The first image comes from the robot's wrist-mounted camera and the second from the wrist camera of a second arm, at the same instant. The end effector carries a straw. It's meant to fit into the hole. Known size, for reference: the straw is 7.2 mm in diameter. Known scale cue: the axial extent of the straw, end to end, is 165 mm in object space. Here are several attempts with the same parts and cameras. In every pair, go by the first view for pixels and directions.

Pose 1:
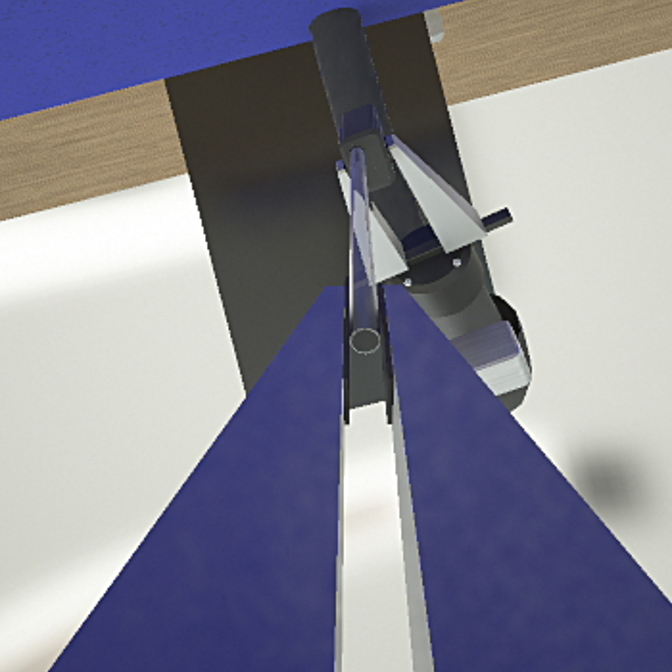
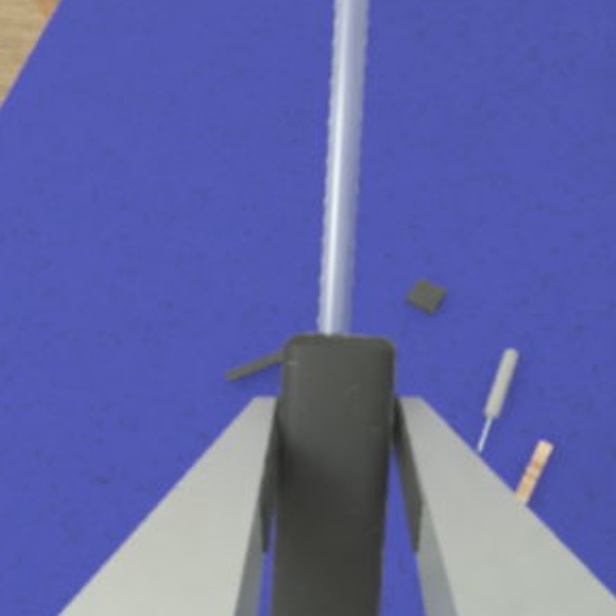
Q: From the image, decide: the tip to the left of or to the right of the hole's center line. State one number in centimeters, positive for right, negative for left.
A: 0.0

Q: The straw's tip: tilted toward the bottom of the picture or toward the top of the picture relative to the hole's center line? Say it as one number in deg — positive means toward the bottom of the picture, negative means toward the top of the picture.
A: 0
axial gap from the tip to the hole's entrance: 0.0 cm

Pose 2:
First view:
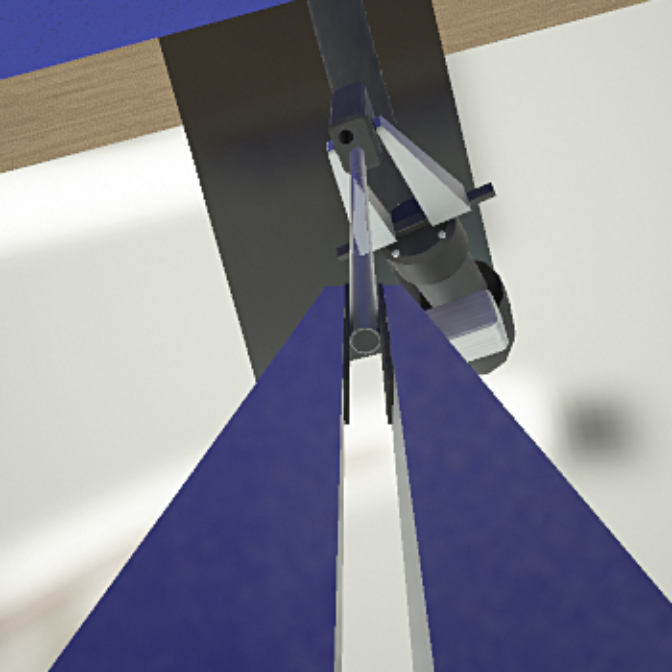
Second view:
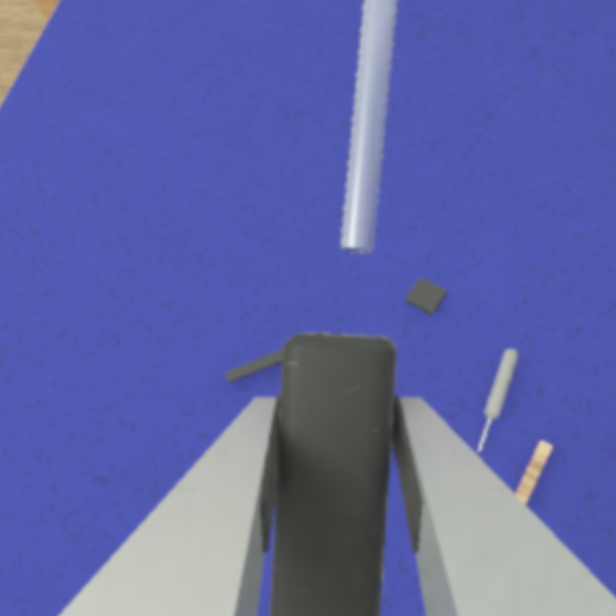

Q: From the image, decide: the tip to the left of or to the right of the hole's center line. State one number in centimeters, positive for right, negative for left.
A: +0.6

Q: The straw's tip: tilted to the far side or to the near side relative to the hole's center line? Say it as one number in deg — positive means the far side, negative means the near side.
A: +5
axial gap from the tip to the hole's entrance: 1.9 cm

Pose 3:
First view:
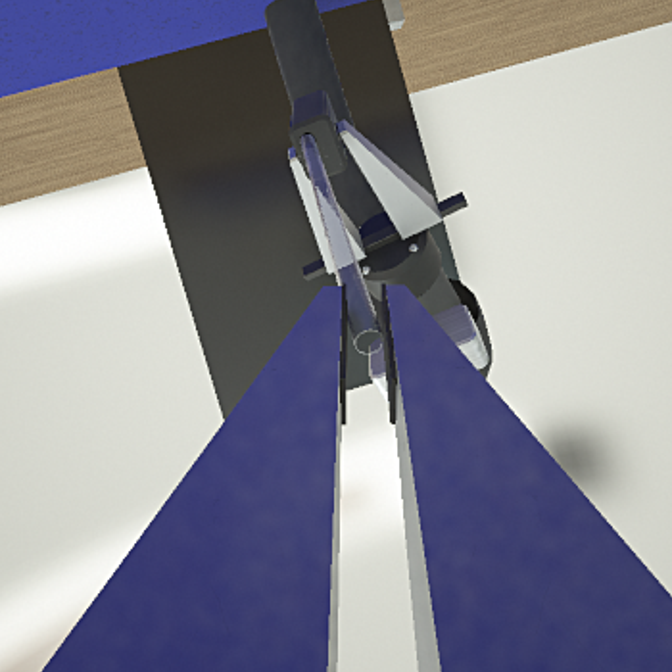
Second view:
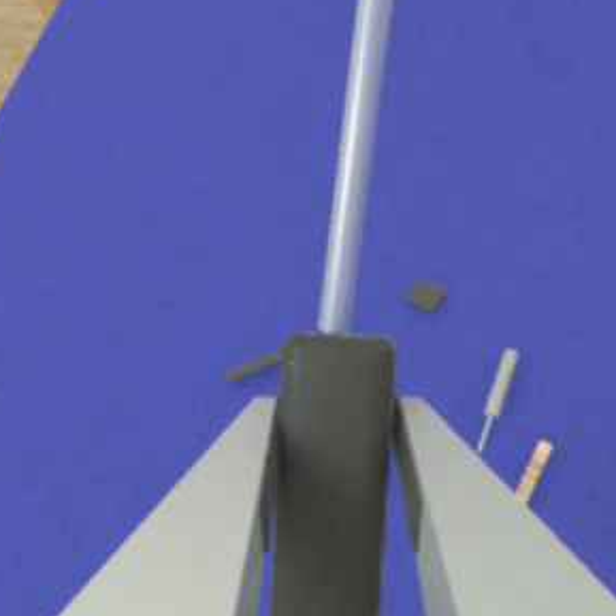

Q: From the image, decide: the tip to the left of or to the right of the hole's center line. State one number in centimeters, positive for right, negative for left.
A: 0.0

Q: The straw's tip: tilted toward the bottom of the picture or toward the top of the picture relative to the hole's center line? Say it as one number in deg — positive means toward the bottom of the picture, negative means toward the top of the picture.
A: -2
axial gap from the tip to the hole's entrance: 0.0 cm
